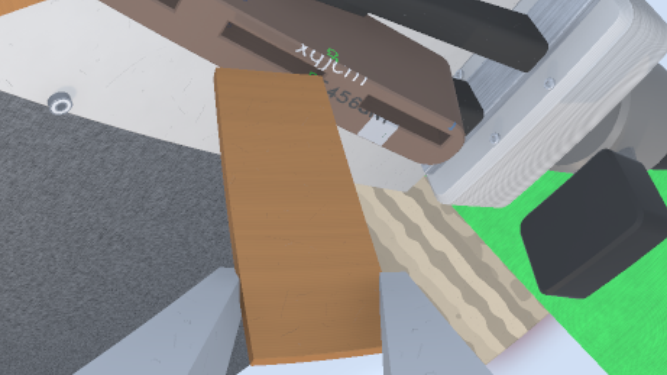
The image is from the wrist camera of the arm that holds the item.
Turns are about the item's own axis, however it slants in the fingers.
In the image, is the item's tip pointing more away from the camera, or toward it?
away
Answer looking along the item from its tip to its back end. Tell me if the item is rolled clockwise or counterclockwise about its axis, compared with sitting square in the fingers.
counterclockwise
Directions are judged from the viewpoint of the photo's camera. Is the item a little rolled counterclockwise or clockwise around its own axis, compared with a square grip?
clockwise
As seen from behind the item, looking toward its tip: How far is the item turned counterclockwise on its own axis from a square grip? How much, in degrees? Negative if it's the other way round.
-18
